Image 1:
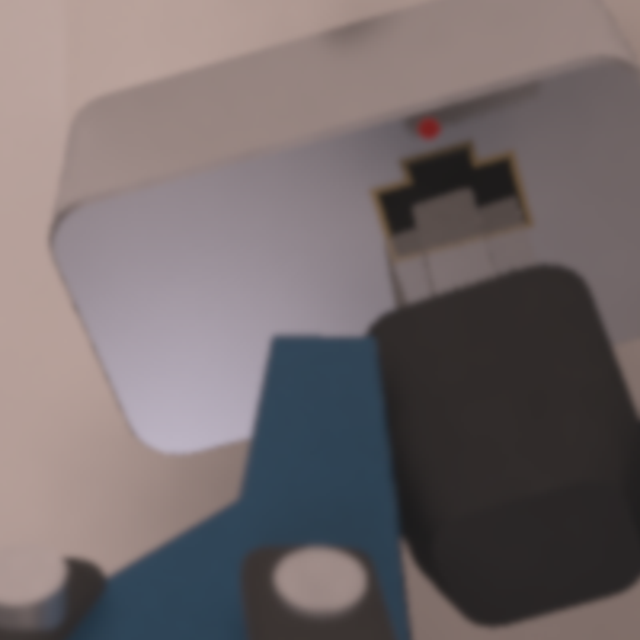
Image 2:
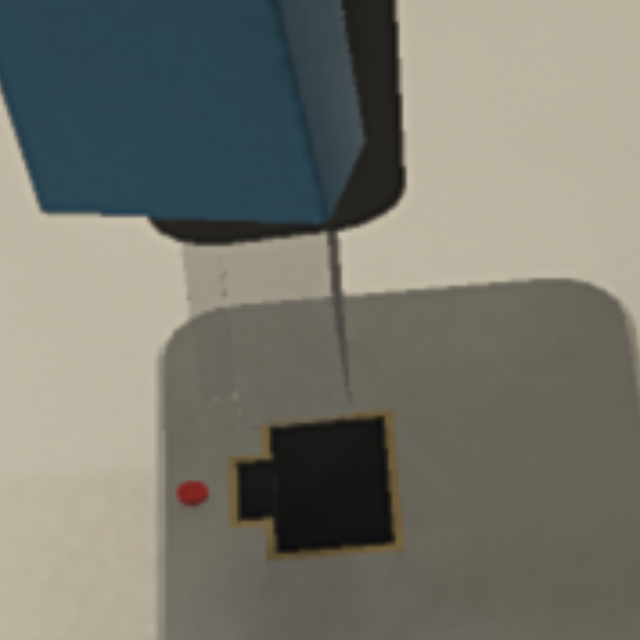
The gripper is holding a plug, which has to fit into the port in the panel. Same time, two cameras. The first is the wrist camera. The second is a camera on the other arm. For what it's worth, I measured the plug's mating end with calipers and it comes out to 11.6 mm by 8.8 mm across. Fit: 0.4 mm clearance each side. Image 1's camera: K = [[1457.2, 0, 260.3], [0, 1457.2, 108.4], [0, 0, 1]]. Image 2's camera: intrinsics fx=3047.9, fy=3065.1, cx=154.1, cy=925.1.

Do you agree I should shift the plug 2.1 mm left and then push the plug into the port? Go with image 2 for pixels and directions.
No. That move goes the wrong way. Roll the plug 3.3° clockwise, as seen from its back end. Shift the plug 2.1 mm right. Then push it straight in.
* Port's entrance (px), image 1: (452, 207)
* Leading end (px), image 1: (459, 247)
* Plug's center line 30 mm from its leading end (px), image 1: (524, 495)
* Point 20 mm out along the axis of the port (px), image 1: (487, 340)
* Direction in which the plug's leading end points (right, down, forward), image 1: [-0.02, -0.47, 0.88]
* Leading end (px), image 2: (287, 366)
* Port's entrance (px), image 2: (331, 484)
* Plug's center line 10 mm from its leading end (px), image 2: (275, 227)
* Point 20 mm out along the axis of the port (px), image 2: (309, 215)
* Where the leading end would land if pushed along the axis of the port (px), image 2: (298, 488)
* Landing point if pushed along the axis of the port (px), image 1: (444, 189)
